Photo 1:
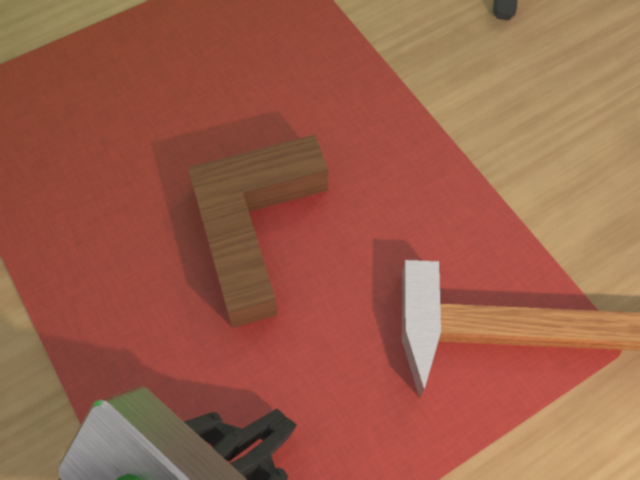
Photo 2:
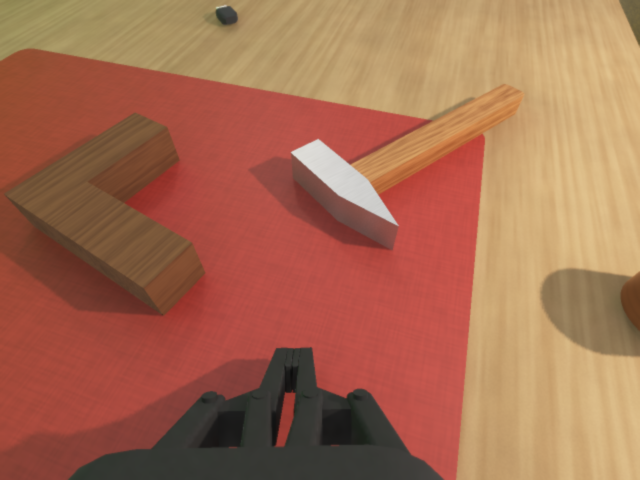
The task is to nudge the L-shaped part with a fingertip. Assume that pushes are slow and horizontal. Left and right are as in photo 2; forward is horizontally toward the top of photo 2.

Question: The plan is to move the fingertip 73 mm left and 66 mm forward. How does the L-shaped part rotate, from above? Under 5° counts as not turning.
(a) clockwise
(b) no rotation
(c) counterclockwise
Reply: b

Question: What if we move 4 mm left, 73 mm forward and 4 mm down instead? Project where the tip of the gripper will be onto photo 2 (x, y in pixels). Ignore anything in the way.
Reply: [292, 232]
